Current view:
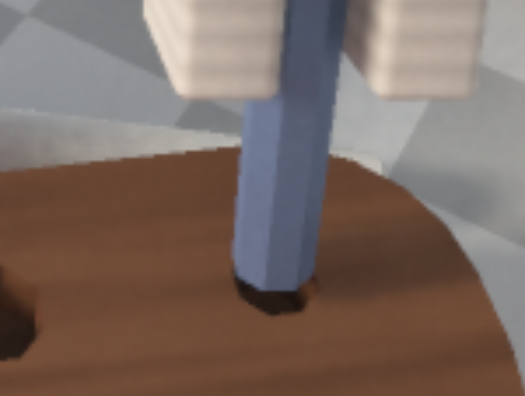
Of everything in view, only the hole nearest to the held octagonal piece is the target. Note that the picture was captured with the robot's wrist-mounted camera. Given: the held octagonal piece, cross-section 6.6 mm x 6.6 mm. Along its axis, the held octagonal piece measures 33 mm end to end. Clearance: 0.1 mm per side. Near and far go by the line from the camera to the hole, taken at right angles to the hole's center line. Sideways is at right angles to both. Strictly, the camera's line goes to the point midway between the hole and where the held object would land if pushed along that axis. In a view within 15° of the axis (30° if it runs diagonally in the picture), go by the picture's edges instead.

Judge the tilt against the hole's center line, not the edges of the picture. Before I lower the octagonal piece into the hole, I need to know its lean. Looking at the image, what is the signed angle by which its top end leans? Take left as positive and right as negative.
8°
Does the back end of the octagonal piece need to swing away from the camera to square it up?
No
